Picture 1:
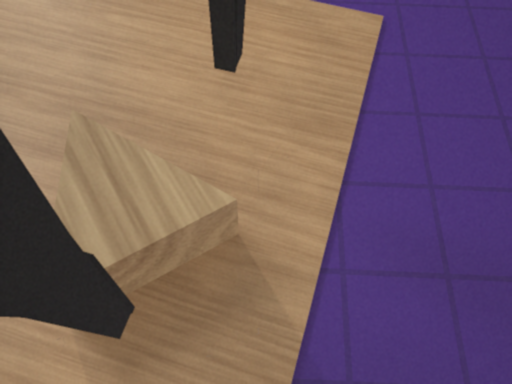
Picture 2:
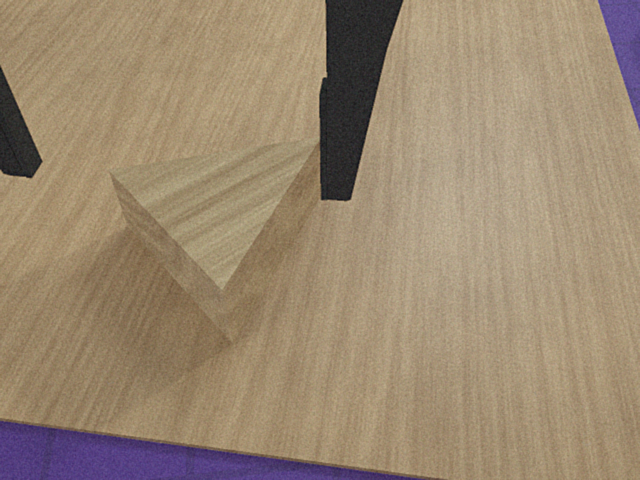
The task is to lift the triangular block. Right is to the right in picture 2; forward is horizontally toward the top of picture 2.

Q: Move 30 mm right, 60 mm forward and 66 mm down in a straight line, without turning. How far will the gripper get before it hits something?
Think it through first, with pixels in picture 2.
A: Path of the gripper's tip: (177, 181) to (295, 201)
Height above the table: 64 mm to -3 mm
After 48 mm, a finger hits the triangular block at (128, 190).
Answer: About 48 mm
